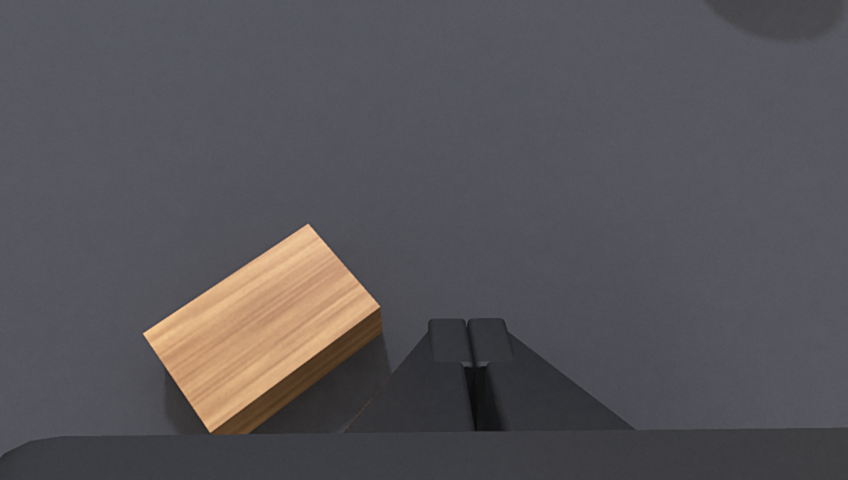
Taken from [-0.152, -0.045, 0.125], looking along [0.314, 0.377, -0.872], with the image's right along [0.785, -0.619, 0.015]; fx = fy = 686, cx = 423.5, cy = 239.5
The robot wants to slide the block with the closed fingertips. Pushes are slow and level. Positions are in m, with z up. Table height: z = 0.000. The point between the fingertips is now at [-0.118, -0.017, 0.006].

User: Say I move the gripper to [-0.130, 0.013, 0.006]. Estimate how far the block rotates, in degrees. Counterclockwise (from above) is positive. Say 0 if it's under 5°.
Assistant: 38

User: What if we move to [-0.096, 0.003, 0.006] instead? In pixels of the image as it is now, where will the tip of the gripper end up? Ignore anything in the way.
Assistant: [485, 219]

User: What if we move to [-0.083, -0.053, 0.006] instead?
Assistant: [746, 396]

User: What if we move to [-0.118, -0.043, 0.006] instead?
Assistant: [566, 477]
